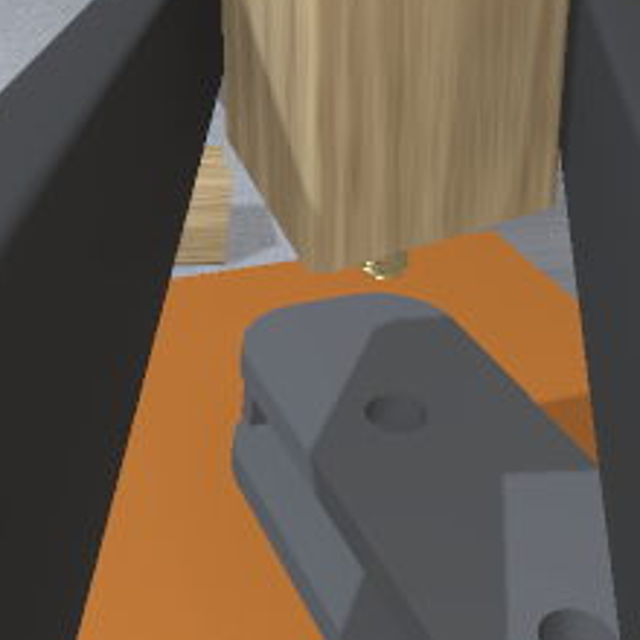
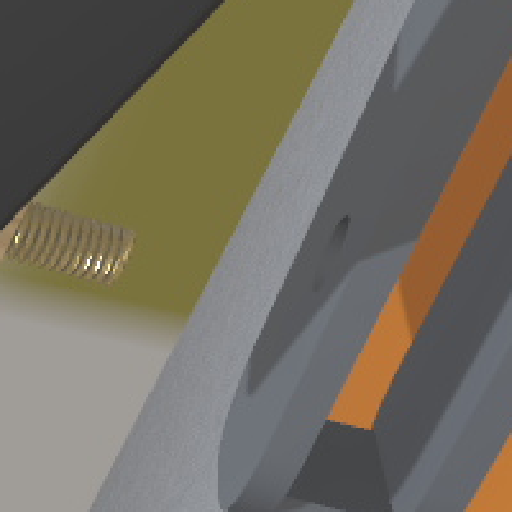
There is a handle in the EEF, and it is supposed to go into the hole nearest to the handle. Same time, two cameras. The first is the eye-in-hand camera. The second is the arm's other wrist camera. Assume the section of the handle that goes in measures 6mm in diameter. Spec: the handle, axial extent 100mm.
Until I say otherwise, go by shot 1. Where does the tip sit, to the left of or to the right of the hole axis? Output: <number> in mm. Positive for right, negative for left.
-4
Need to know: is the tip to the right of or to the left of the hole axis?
Left
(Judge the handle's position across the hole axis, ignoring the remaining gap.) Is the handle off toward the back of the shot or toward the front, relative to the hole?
Toward the back
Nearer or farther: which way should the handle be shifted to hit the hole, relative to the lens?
Nearer
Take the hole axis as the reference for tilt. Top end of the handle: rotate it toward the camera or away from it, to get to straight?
Away
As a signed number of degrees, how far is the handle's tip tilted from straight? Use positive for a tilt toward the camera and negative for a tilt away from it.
-11.4°
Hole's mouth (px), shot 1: (396, 412)
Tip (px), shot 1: (383, 263)
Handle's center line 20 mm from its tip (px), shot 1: (385, 113)
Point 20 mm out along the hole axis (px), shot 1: (416, 253)
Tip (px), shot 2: (120, 258)
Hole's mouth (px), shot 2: (330, 254)
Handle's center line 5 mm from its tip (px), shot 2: (69, 244)
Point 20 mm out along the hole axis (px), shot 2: (103, 209)
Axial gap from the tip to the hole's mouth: 17 mm
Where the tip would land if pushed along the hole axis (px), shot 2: (313, 298)
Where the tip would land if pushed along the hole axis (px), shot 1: (367, 397)
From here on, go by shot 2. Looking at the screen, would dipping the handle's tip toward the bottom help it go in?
No
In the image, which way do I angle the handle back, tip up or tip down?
Tip up
